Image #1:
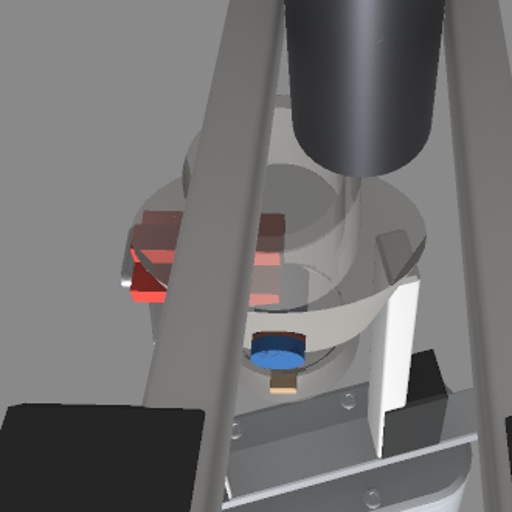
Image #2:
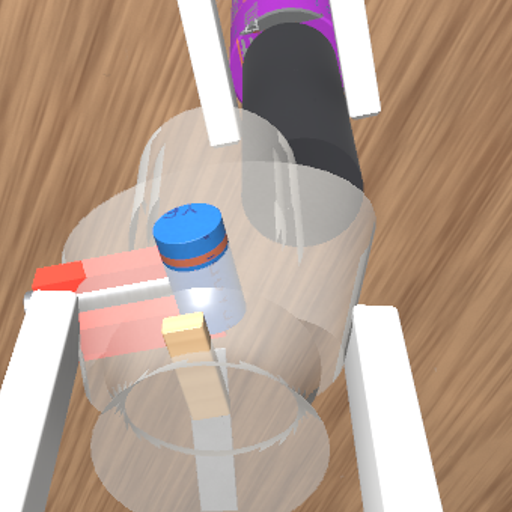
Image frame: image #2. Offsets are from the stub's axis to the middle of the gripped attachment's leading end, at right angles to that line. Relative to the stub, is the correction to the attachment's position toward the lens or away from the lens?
Away from the lens
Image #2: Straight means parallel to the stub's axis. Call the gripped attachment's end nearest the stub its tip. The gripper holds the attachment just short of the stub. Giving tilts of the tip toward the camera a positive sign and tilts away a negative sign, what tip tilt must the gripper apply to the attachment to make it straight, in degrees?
-3.0°
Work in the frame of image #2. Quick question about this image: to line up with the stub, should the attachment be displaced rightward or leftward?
It should be displaced rightward.
